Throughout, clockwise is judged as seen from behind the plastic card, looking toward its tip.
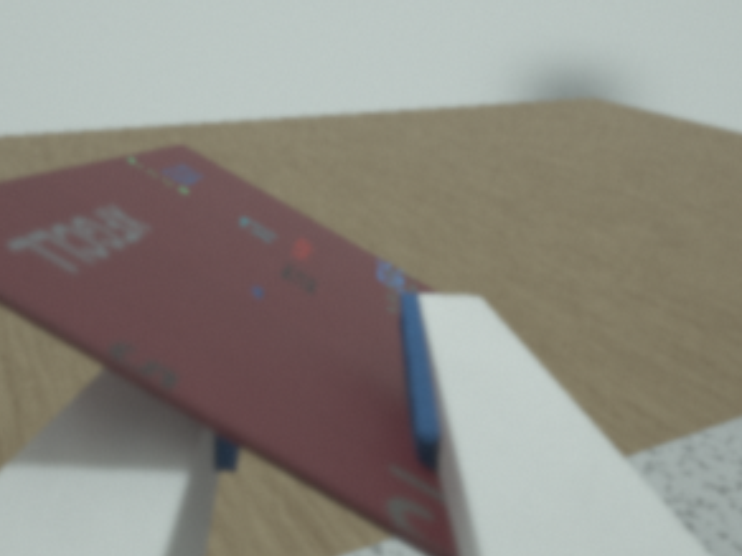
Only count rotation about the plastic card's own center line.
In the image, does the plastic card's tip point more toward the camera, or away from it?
Away
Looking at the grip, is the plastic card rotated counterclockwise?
No
